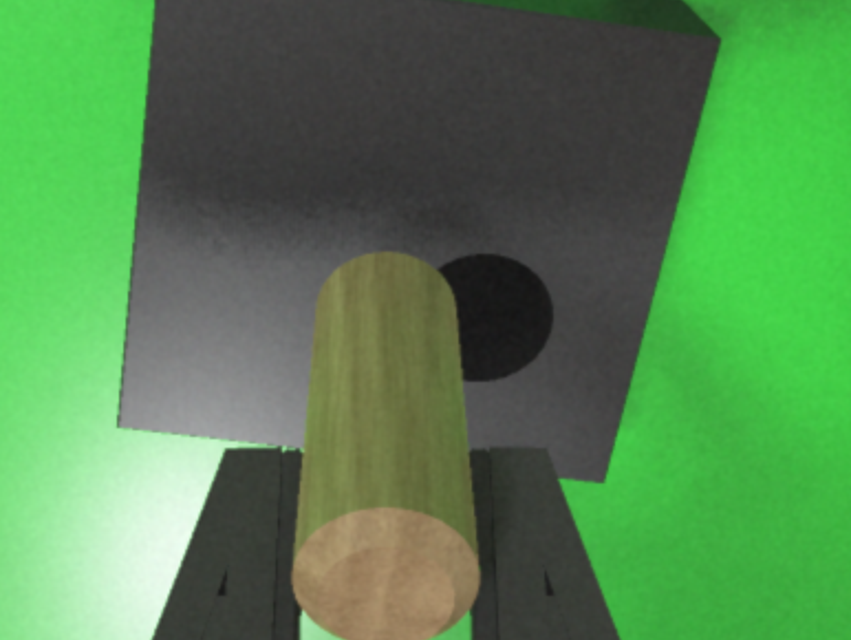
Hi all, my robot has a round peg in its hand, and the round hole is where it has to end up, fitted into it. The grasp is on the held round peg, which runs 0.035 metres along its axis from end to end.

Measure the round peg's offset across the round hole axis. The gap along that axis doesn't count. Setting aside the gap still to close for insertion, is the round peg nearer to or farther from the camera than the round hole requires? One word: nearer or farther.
nearer
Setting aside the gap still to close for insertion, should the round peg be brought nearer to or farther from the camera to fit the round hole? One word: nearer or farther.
farther
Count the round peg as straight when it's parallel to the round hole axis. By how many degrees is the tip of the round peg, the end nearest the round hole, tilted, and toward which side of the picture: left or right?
2.5° to the right
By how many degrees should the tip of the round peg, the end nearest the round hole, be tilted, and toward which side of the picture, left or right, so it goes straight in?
2.5° to the left
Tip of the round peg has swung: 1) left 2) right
2
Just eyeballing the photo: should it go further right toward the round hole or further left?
It should go further right.
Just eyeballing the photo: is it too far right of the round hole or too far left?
It's too far left.
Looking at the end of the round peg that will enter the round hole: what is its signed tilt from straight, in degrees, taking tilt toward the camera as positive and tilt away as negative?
4.8°
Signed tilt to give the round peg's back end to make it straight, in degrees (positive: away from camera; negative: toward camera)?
-4.8°
